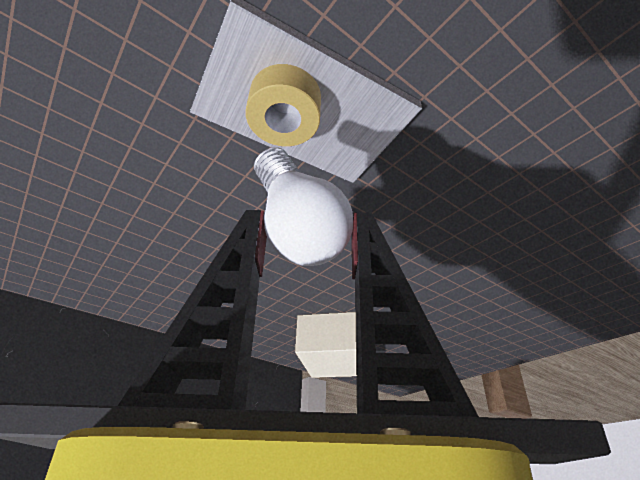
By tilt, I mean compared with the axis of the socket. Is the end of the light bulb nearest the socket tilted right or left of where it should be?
left
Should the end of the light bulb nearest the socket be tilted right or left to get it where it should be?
right
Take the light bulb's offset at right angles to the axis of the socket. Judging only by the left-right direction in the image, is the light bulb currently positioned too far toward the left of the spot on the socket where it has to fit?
Yes
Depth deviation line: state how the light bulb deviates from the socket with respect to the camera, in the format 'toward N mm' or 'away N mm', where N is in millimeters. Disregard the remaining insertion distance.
toward 3.9 mm
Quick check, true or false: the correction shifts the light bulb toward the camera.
False
